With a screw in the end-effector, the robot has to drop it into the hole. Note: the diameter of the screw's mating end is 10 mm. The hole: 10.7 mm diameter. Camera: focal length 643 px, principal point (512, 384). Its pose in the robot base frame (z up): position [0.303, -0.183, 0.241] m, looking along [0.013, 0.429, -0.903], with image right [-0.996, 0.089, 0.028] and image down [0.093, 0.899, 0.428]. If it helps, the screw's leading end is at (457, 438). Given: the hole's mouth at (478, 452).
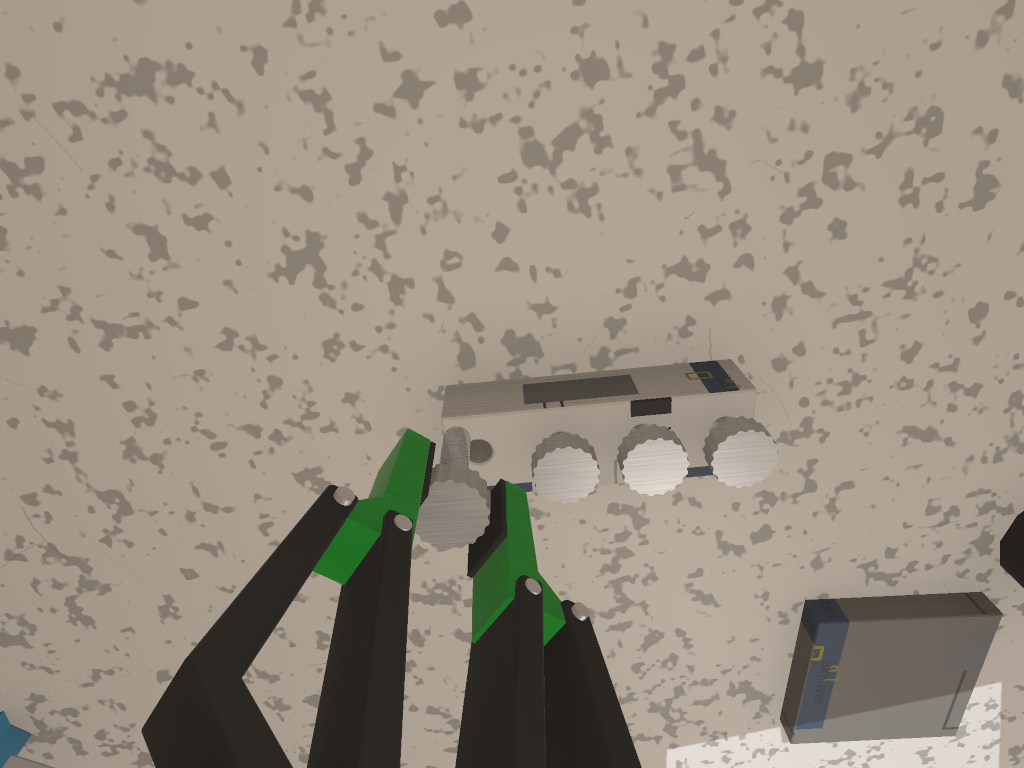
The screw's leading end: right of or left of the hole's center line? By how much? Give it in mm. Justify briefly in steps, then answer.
Tip at (457, 438), hole at (478, 452)
Gap along the axis ≈ 12.1 mm
Pushed straight in, it lands at (458, 421)
Its miss has a component of 21.8 px left
Scale that way ≈ 2.64 px/mm
Offset = 21.8 / 2.64 = 8.3 mm
Answer: left, 8.3 mm

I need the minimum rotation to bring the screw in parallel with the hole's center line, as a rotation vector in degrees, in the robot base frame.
[-2, 0, 0]

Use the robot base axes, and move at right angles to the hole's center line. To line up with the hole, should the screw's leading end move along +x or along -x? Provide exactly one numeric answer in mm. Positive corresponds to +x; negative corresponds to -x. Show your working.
Move right ≈ 8.3 mm, along [-0.98, 0.17, 0.00]
Move farther from the camera ≈ 12.8 mm, along [0.17, 0.98, 0.00]
x: 8.3 × -0.98 + 12.8 × 0.17 = -6.0 mm
Answer: -6.0

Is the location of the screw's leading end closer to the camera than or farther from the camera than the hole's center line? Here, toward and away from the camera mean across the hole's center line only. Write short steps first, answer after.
Tip at (457, 438), hole at (478, 452)
Gap along the axis ≈ 12.1 mm
Pushed straight in, it lands at (458, 421)
Its miss has a component of 29.3 px closer to the camera
Scale that way ≈ 2.29 px/mm
Offset = 29.3 / 2.29 = 12.8 mm
Answer: closer

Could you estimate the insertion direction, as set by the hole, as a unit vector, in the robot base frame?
[0.00, 0.00, -1.00]

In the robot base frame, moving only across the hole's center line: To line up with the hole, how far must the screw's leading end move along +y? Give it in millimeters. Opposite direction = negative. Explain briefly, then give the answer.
Move right ≈ 8.3 mm, along [-0.98, 0.17, 0.00]
Move farther from the camera ≈ 12.8 mm, along [0.17, 0.98, 0.00]
y: 8.3 × 0.17 + 12.8 × 0.98 = 14.0 mm
Answer: 14.0

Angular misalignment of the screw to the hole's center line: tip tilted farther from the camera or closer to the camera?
farther

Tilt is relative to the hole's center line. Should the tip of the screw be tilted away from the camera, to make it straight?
No
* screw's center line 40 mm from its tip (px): (450, 500)
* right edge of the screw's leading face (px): (470, 438)
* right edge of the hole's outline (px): (492, 453)
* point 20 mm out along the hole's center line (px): (477, 481)
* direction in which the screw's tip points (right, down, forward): [-0.03, -0.39, 0.92]
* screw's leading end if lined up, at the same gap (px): (478, 469)
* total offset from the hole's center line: 15.2 mm
